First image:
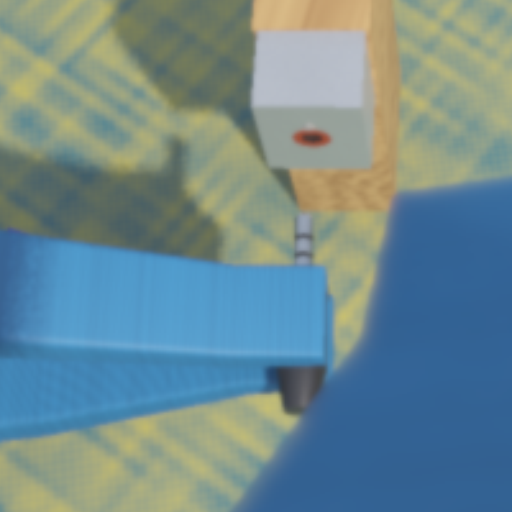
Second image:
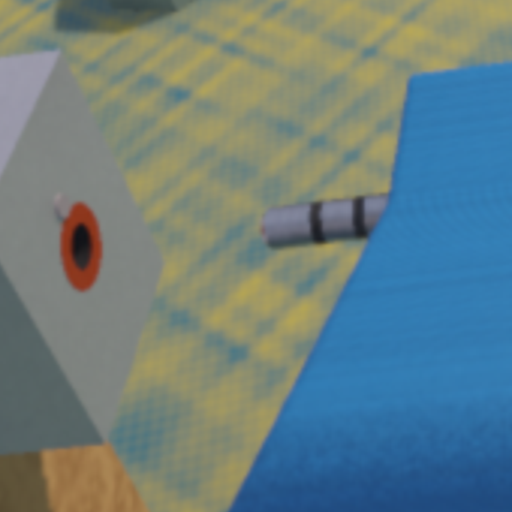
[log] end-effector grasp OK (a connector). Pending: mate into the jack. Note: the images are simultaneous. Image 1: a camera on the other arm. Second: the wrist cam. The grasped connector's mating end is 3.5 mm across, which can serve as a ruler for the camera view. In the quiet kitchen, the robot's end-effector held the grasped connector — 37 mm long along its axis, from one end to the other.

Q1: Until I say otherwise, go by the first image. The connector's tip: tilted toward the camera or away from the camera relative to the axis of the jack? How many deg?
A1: toward, 1 deg
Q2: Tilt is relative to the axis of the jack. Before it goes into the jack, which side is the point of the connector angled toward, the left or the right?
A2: It's angled toward the left.
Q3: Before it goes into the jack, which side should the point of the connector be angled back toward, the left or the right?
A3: It should be angled back toward the right.
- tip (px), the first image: (304, 216)
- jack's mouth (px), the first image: (311, 138)
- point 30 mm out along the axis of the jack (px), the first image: (302, 285)
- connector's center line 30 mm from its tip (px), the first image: (301, 371)
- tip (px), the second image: (265, 229)
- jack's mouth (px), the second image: (81, 246)
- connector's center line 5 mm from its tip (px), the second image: (324, 222)
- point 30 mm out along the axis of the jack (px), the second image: (430, 206)
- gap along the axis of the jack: 16.1 mm
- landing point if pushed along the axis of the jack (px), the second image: (79, 250)
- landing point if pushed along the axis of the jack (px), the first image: (309, 138)
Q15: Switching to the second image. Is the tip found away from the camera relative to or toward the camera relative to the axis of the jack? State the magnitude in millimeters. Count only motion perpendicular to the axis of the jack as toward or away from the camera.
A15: toward, 0.4 mm
